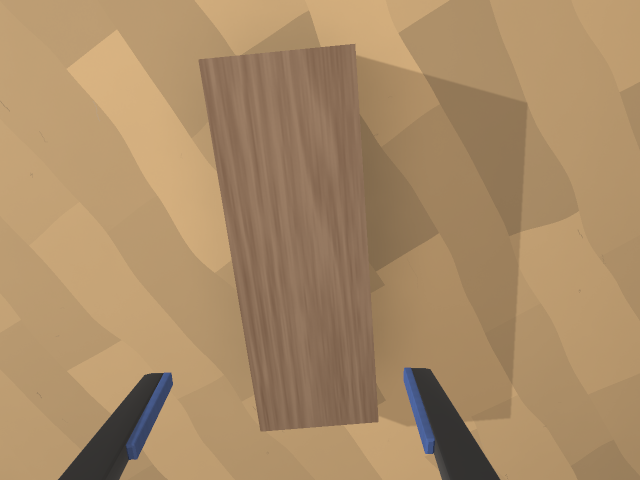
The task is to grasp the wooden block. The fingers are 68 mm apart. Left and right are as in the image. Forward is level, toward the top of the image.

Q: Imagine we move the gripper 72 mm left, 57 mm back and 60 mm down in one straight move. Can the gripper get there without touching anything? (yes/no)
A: yes

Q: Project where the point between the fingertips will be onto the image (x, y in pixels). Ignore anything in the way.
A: (143, 402)

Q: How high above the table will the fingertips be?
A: 61 mm

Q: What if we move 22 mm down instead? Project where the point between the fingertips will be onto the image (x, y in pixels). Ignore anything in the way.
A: (291, 336)

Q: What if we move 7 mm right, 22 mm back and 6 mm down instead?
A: (312, 421)

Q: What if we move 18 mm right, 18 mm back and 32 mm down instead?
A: (341, 365)

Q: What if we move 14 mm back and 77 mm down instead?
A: (298, 301)

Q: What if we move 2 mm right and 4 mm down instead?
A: (295, 367)

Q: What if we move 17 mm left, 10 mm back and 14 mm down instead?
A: (238, 375)

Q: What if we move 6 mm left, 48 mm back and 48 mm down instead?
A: (282, 402)
